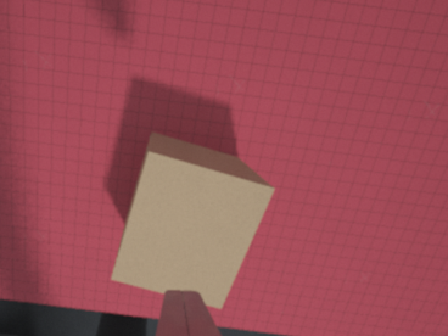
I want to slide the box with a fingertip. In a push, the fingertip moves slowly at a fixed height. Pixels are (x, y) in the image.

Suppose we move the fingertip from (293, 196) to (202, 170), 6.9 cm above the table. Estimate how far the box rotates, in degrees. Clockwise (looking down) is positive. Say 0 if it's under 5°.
-33

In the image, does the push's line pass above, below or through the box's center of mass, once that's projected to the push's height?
Above it
